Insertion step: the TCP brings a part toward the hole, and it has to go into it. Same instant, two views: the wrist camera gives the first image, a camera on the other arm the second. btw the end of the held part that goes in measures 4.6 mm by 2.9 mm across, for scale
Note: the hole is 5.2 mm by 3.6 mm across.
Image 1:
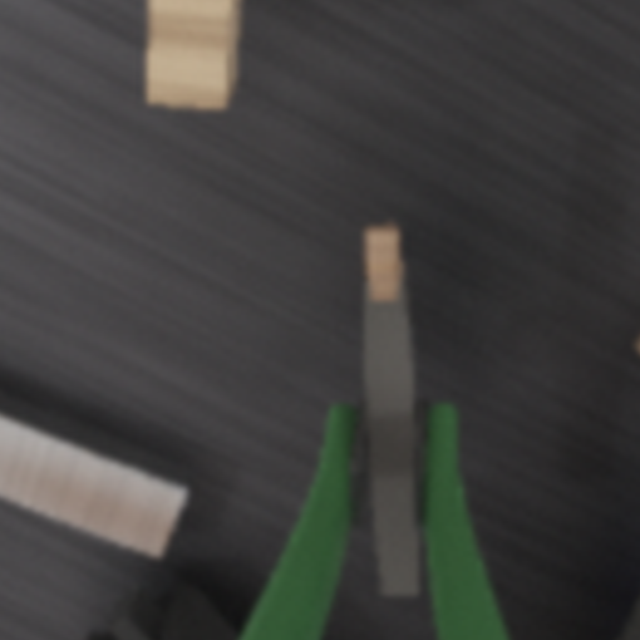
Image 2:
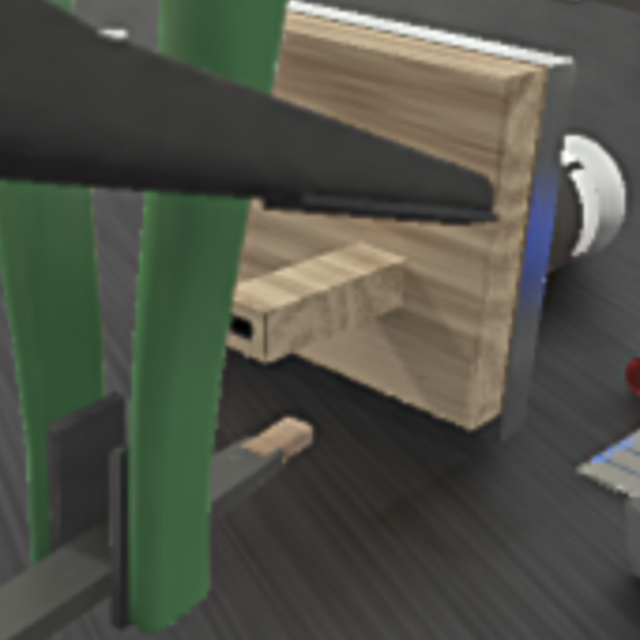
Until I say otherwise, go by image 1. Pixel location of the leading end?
[382, 228]
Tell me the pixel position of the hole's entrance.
[191, 98]
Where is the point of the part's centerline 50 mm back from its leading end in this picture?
[397, 526]
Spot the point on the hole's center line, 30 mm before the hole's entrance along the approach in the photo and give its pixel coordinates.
[184, 296]
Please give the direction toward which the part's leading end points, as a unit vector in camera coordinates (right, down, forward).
[-0.02, -0.91, -0.41]
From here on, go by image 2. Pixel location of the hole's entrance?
[240, 327]
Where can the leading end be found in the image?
[298, 430]
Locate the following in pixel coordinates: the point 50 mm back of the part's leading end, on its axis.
[17, 617]
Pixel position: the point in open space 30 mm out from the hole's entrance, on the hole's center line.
[89, 385]
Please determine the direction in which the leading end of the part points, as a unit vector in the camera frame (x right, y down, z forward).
[0.52, -0.29, 0.80]
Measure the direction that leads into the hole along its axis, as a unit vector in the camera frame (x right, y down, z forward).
[0.62, -0.25, 0.74]
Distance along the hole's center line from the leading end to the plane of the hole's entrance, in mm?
16.9 mm
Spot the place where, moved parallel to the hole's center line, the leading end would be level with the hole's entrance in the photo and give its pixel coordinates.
[376, 391]
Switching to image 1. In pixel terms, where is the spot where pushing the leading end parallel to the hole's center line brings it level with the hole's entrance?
[392, 114]
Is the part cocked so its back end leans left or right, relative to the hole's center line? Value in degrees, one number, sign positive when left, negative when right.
-7
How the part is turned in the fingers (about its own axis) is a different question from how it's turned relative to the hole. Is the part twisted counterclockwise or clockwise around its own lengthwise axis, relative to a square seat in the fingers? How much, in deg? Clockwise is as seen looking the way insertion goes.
Hard to tell from this view: probably between 19° clockwise and 16° counterclockwise. A closer look or another angle would help.
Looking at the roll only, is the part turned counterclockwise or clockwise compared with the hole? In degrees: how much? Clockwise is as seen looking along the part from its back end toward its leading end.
Can't tell exactly from this view: somewhere between 8° clockwise and 28° counterclockwise. I'd look again from closer, or from another side.
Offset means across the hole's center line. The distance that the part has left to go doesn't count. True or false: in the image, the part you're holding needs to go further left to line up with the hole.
True
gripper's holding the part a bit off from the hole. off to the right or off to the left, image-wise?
to the right
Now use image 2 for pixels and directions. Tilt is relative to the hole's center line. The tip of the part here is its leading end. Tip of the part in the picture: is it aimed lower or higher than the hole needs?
higher
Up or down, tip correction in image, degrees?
Down 5°
